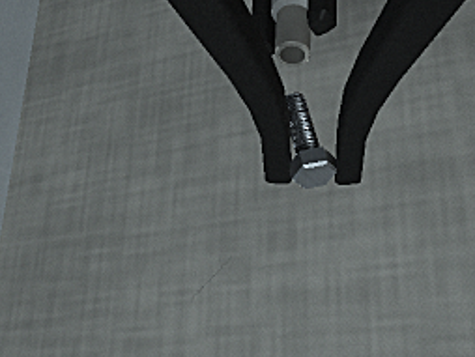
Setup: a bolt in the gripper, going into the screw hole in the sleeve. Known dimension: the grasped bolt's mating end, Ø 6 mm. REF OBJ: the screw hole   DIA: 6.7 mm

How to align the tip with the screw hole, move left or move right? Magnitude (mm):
Left, 0.6 mm

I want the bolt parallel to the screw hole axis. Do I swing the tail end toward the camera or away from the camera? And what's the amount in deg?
Away, 2 degrees

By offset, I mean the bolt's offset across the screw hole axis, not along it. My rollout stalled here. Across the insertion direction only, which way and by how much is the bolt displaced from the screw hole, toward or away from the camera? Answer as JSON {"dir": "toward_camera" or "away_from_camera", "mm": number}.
{"dir": "toward_camera", "mm": 2.0}

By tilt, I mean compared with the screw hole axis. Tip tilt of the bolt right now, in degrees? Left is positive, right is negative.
+14°

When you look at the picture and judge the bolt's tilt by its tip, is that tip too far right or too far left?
The tip is too far left.
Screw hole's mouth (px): [292, 55]
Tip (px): [293, 100]
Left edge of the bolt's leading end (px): [281, 101]
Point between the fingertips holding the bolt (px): [313, 175]
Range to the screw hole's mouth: 17.1 cm
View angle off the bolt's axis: 50 degrees
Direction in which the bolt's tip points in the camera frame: [-0.24, -0.78, 0.57]
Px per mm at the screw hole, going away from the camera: 2.7
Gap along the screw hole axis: 16.9 mm
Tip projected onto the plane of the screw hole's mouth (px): [294, 49]
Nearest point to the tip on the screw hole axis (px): [290, 105]
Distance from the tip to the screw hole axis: 2.1 mm
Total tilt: 14 degrees
